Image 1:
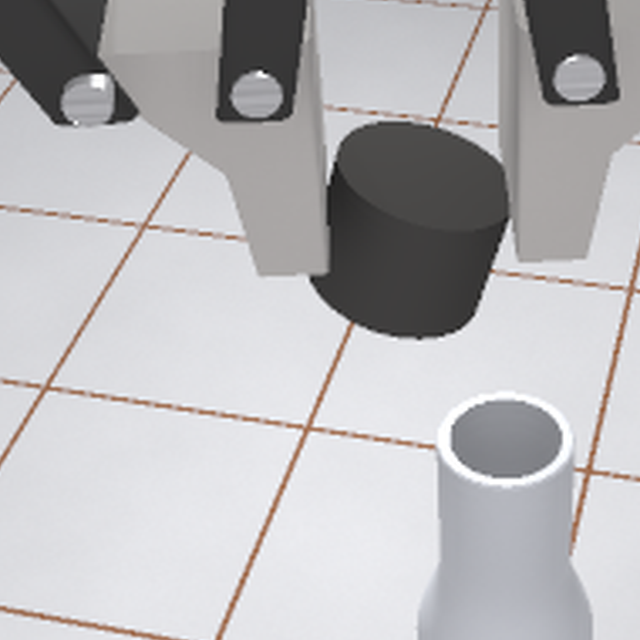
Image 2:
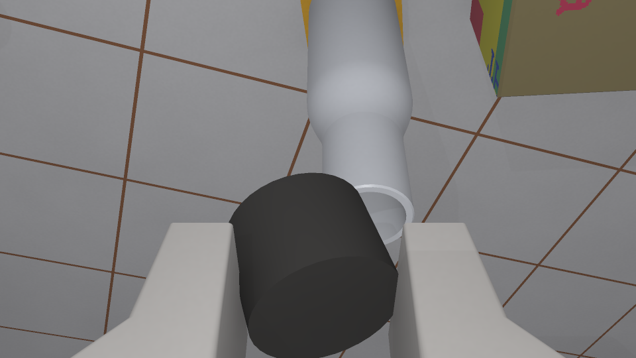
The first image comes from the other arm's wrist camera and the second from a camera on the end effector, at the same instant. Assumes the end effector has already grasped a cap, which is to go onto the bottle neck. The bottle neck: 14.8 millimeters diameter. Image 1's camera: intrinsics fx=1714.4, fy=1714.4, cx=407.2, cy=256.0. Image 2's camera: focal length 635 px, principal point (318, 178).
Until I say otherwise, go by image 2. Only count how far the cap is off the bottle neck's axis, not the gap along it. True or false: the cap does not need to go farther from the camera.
False

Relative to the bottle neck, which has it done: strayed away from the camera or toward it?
toward
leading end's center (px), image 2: (295, 225)
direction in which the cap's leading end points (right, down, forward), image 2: [-0.28, -0.65, 0.71]
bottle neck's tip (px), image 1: (505, 438)
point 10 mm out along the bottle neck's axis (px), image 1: (506, 367)

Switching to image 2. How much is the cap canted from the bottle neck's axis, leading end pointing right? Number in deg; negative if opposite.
-16

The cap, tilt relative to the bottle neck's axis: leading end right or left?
left
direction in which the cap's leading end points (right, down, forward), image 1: [-0.25, 0.78, 0.57]
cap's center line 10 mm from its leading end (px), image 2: (316, 282)
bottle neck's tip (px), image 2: (368, 218)
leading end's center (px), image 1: (392, 282)
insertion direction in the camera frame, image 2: [0.00, -0.69, 0.73]
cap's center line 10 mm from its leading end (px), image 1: (416, 208)
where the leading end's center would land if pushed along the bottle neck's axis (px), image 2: (298, 163)
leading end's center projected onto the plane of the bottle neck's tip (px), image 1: (396, 369)

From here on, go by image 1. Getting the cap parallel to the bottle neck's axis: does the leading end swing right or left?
right

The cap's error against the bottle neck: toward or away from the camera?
Away

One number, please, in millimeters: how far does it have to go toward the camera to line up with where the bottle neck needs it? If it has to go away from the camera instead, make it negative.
+11.3 mm

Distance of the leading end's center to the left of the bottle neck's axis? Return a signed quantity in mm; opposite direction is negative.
11.7

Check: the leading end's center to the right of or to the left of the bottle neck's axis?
left
